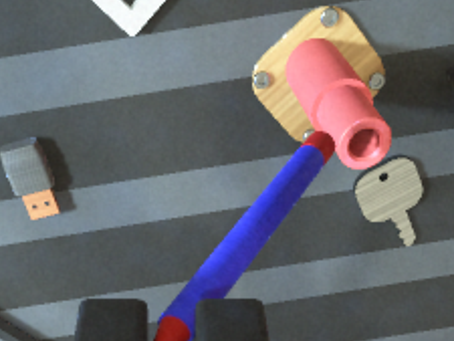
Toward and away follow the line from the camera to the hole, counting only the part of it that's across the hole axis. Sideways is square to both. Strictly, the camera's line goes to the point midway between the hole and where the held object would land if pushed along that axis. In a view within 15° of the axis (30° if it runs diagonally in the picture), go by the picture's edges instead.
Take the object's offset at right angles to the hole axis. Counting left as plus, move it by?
-9.8 mm

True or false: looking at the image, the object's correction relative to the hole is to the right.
True

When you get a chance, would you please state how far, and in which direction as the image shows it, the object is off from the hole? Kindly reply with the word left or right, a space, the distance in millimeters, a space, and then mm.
left 9.8 mm

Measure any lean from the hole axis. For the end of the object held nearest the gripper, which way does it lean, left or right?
left

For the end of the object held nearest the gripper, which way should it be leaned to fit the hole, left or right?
right

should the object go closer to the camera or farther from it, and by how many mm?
farther from the camera, 15.6 mm
